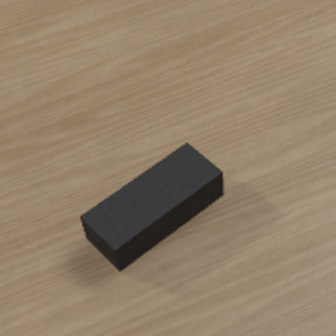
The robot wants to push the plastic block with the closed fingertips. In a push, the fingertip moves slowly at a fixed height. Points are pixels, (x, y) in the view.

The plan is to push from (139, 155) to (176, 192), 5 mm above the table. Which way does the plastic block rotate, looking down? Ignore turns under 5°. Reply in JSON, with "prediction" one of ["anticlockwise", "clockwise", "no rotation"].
{"prediction": "clockwise"}
